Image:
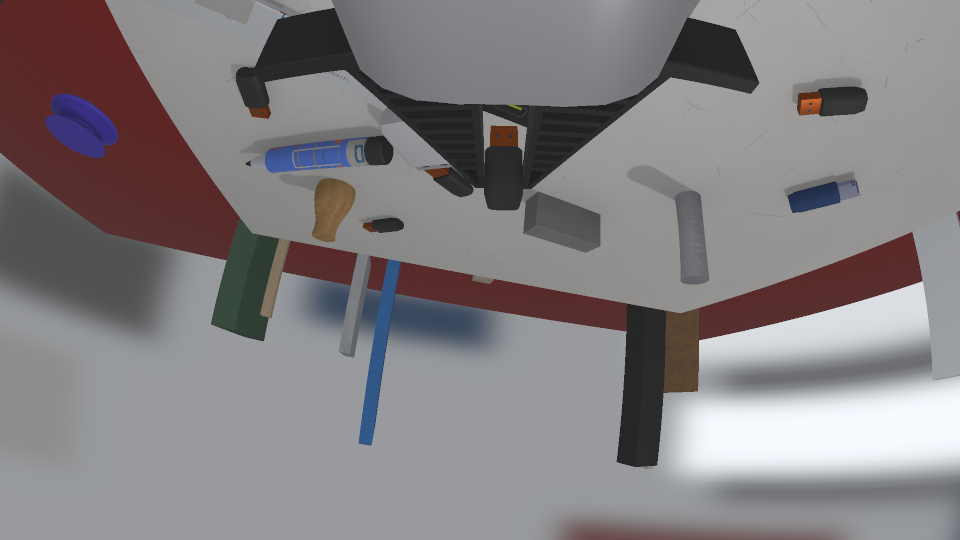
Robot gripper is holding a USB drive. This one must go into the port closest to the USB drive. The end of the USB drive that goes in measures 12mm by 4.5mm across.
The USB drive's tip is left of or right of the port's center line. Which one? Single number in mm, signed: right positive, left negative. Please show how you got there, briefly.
Leading end at [503, 128], port at [510, 108]
Gap along the axis ≈ 7.2 mm
Pushed straight in, it lands at [505, 116]
Its miss has a component of 4.6 px left
Scale that way ≈ 2.24 px/mm
Offset = 4.6 / 2.24 = 2.1 mm
Answer: -2.1

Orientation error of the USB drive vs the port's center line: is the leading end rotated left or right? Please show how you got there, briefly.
Leading end at [503, 128]
30 mm back along its center line: [503, 187]
If it were straight, that would be at [497, 185]
The difference has a component of 6.4 px right
At about 2.44 px/mm, that's 6.4 / 2.44 = 2.6 mm
Its back end leans asin(2.6 / 30) = 5° that way, so its leading end points left
Answer: Left

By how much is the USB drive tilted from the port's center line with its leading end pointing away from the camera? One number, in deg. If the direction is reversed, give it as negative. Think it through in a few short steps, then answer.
If it were straight, the USB drive would be seen about 51° from end-on
It's seen about 55° from end-on
Its back end leans 55 - 51 = 4° away from the camera, so its leading end points towards the camera
Answer: -4

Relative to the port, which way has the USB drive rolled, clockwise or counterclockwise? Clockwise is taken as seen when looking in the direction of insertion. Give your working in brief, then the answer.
Across its leading end, its midline runs from [490, 128] to [517, 128]
Matched to the port, that would run from [491, 125] to [515, 131]
So it's rolled about 25° counterclockwise
Answer: Counterclockwise

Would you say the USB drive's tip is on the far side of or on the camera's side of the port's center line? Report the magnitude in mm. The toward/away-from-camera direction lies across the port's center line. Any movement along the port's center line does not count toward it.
Far side, 6.3 mm

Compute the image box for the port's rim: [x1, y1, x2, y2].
[495, 99, 526, 116]

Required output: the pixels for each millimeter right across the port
2.3
